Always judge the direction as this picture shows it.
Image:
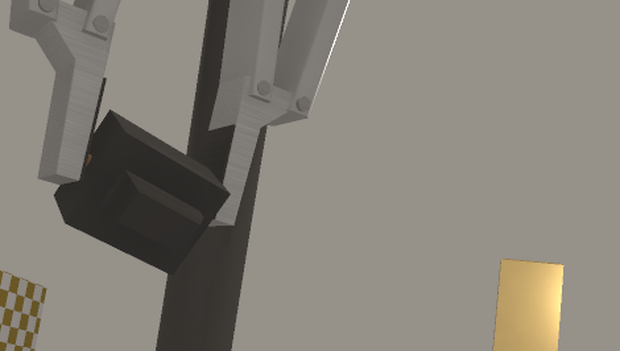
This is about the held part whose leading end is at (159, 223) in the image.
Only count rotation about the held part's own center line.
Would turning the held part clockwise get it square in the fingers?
no

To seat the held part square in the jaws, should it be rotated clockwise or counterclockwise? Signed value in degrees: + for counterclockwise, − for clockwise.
12
